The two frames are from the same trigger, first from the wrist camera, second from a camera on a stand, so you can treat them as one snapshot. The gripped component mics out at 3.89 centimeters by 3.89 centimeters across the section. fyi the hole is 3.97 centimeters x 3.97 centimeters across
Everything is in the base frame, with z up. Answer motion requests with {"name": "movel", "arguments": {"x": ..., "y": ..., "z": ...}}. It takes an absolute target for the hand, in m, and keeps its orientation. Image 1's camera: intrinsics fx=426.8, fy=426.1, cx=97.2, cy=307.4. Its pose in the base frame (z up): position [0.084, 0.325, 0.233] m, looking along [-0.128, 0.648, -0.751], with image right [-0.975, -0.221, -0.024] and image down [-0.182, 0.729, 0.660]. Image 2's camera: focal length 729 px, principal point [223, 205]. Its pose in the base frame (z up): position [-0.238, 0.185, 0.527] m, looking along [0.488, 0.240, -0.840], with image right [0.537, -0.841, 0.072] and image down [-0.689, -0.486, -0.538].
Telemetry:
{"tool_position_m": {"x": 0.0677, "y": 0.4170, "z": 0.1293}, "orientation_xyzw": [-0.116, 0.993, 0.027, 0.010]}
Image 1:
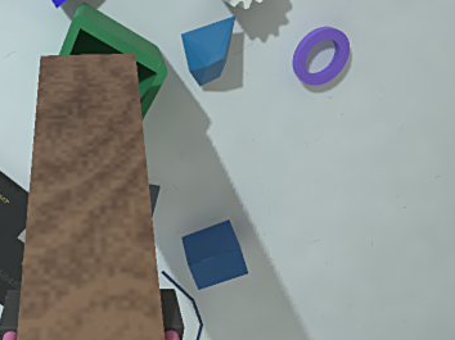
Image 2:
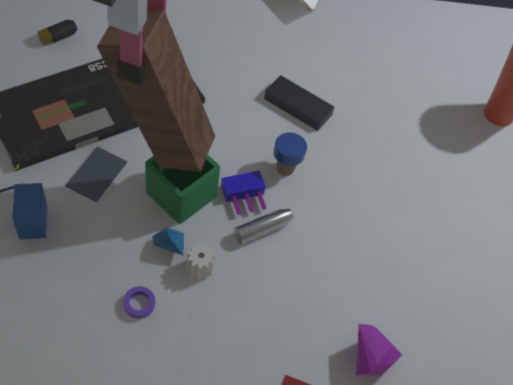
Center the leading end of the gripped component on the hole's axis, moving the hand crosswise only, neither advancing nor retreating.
{"name": "movel", "arguments": {"x": 0.0625, "y": 0.4183, "z": 0.1293}}
